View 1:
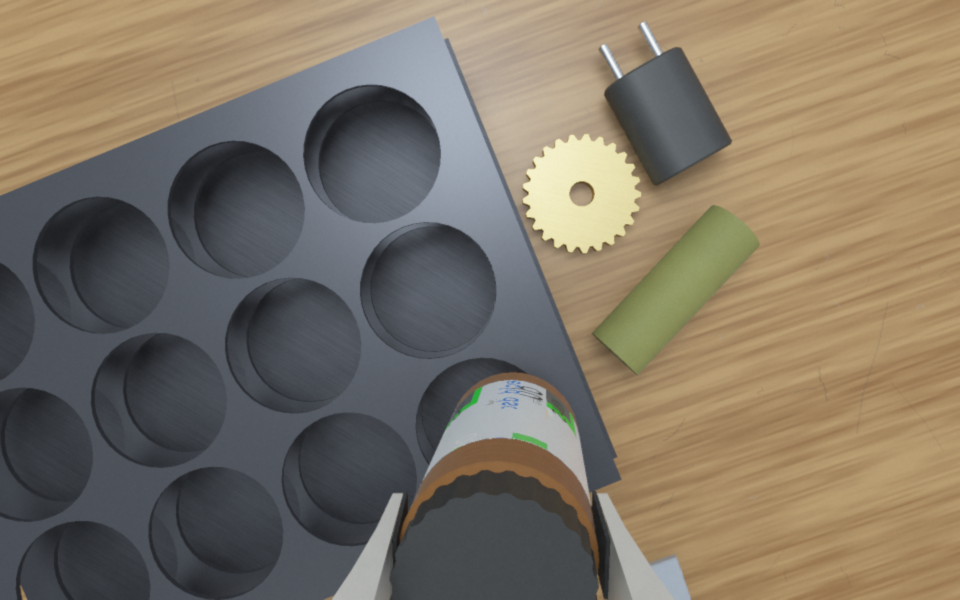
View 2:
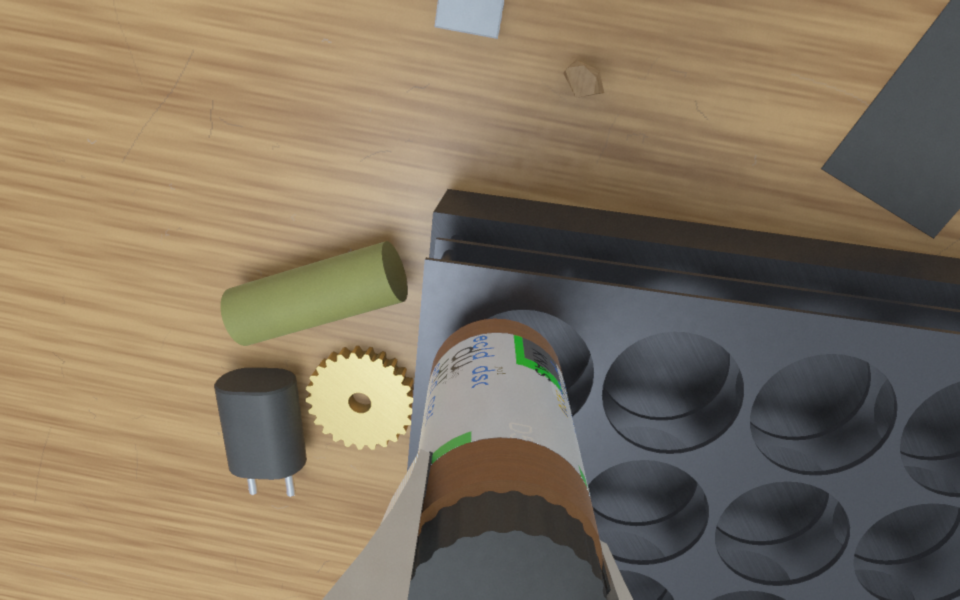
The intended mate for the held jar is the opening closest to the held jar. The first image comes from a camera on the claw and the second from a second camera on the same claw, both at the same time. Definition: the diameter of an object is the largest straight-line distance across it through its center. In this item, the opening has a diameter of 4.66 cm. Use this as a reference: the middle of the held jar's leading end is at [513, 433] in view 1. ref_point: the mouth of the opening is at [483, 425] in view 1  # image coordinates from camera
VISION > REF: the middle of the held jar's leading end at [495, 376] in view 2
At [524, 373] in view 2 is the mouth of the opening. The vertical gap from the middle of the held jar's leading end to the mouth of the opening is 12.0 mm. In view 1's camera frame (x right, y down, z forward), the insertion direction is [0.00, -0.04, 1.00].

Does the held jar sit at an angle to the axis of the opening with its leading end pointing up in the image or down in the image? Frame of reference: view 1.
Up
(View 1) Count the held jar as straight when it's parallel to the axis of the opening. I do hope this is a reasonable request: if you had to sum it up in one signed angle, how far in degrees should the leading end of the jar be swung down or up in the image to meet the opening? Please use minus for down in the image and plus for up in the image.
-4°
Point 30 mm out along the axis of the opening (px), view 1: [482, 446]
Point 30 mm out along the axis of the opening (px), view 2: [519, 420]
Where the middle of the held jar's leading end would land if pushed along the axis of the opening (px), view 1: [512, 425]
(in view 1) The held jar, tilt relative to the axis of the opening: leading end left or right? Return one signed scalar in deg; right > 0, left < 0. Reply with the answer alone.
4
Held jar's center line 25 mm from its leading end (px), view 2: [497, 415]
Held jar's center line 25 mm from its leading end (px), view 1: [510, 459]
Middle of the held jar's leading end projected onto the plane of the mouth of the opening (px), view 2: [498, 359]
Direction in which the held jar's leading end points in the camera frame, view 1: [0.07, -0.11, 0.99]
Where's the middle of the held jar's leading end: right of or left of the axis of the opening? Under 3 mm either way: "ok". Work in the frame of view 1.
Right
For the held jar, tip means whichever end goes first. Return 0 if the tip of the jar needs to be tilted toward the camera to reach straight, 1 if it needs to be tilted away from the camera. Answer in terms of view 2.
0
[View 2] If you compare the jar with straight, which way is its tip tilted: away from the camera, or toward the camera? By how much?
Away from the camera, 2 degrees
